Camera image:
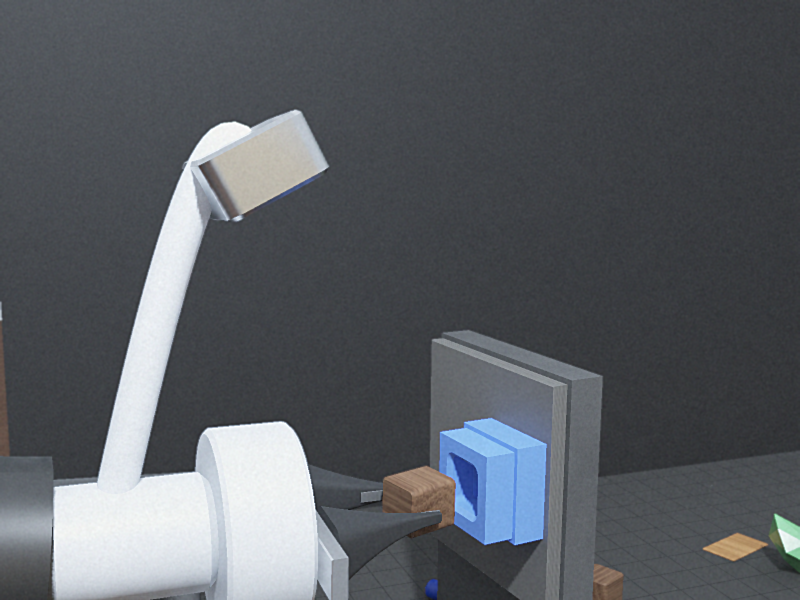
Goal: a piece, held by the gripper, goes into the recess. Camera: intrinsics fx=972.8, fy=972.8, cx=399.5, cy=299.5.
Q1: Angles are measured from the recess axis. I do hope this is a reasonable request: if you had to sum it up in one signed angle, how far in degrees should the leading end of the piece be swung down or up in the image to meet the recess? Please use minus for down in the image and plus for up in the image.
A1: -5°

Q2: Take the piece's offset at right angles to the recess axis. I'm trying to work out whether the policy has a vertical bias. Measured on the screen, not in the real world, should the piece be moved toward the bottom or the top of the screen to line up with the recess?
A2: Top

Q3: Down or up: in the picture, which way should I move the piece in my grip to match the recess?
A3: up

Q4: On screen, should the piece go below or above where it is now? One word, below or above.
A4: above

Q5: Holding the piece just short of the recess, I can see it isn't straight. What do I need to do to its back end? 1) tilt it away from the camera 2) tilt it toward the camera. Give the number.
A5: 1

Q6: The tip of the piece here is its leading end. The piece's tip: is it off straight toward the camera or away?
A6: Away, by 9°.

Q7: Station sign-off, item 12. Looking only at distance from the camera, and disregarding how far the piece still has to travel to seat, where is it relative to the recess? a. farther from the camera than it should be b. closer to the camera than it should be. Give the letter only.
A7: b
